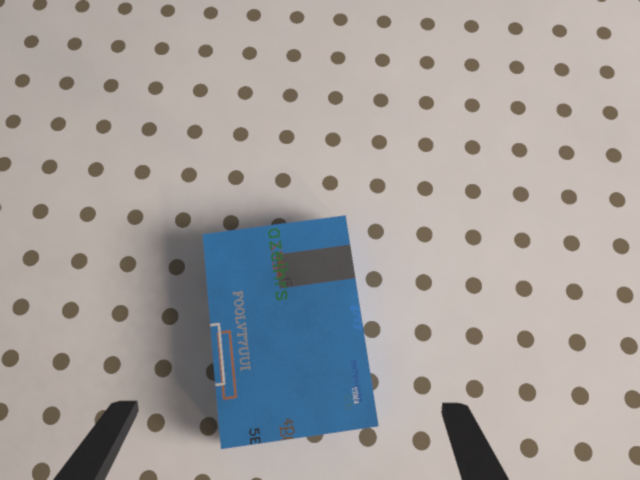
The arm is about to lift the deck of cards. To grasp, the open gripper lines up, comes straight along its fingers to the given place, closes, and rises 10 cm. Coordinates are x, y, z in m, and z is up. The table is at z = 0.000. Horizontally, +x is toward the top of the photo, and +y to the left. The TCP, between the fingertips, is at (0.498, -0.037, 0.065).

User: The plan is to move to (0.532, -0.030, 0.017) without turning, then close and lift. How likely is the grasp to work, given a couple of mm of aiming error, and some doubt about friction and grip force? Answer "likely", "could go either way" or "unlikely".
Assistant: could go either way

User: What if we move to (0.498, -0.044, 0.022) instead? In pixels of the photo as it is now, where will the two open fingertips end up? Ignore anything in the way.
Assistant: (193, 399) and (434, 401)

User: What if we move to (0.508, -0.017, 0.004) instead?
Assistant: (142, 371) and (360, 372)

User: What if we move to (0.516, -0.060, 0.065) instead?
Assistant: (215, 343) and (511, 345)

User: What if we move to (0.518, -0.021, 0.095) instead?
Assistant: (43, 328) and (399, 330)
